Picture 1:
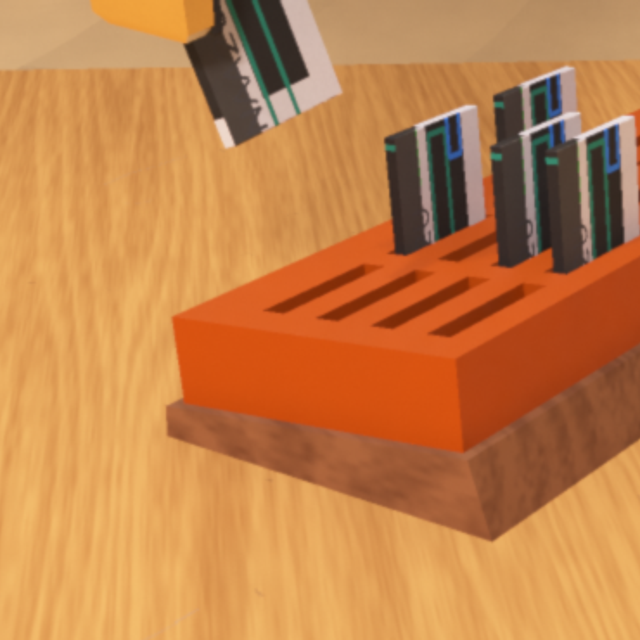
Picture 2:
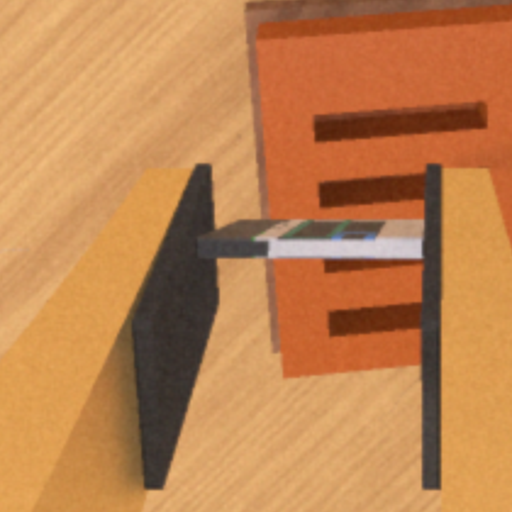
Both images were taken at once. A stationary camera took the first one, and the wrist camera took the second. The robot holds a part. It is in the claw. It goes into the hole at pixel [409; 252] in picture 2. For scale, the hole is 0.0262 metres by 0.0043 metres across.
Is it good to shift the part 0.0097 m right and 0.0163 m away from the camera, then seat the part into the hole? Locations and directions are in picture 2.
No. Tilt the part's back end 3.6° right and 16.0° away from the camera, pivoting on its leading end. Turn it 4.1° counterclockwise, as seen from its back end. Then make that move, and slide it straight in.
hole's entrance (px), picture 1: (431, 301)
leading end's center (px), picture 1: (285, 120)
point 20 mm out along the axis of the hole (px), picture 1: (420, 172)
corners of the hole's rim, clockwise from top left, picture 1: (369, 326), (468, 276), (490, 278), (392, 329)
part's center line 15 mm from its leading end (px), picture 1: (246, 21)
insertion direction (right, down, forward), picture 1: [0.07, 0.91, 0.40]
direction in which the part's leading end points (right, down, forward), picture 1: [0.34, 0.89, 0.31]
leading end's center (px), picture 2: (334, 227)
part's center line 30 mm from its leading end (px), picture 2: (311, 246)
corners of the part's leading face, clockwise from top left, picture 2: (241, 218), (427, 218), (427, 235), (240, 235)
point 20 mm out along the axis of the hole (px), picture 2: (421, 302)
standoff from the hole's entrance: 0.0293 m
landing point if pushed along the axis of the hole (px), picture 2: (328, 162)
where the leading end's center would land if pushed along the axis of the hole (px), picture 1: (307, 312)
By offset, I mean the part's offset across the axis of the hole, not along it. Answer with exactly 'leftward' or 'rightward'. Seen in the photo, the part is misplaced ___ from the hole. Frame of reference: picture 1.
leftward
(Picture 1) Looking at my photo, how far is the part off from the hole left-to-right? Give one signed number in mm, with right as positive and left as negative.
-18.9 mm
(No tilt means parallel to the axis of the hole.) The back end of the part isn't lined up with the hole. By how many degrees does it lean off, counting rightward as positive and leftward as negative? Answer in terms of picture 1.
-15.4°
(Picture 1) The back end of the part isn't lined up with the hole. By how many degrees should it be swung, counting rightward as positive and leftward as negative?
+15.4°
